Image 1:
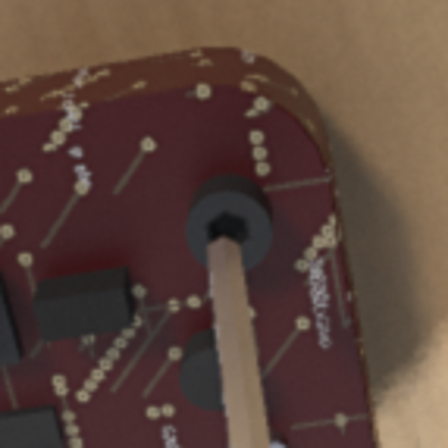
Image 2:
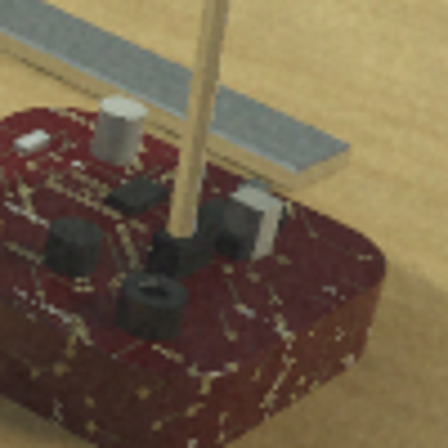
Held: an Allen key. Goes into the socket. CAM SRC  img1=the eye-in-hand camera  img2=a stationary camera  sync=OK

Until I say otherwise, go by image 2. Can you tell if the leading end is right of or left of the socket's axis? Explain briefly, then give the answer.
Leading end at [180, 233], socket at [155, 289]
Gap along the axis ≈ 8.9 mm
Pushed straight in, it lands at [164, 295]
Its miss has a component of 10.8 px right
Scale that way ≈ 8.12 px/mm
Offset = 10.8 / 8.12 = 1.3 mm
=> Right
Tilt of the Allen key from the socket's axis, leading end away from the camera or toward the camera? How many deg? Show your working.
If it were straight, the Allen key would be seen about 63° from end-on
It's seen about 60° from end-on
Its tail end leans 63 - 60 = 3° toward the camera, so its leading end points away from the camera
=> Away, 3°
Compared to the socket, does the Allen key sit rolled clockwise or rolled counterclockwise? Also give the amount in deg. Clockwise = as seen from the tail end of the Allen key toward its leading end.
Clockwise, 9°
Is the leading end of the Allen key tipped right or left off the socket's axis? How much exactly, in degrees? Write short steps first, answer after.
Leading end at [180, 233]
20 mm back along its center line: [203, 89]
If it were straight, that would be at [216, 87]
The difference has a component of 12.4 px left
At about 8.5 px/mm, that's 12.4 / 8.5 = 1.5 mm
Its tail end leans asin(1.5 / 20) = 4° that way, so its leading end points right
=> Right, 4°
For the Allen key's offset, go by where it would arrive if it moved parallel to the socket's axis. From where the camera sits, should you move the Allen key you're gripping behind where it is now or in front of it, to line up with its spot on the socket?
Behind
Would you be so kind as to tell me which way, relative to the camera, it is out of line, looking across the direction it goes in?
Toward the camera
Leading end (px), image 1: [223, 253]
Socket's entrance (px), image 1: [228, 233]
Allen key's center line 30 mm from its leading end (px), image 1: [243, 404]
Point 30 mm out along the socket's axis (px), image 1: [216, 366]
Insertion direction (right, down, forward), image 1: [-0.01, -0.55, 0.84]
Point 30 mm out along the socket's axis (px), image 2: [208, 74]
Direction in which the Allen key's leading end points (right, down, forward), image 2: [-0.01, 0.82, 0.57]
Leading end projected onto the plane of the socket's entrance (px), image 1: [226, 218]
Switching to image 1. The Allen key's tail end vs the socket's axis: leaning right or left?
Right
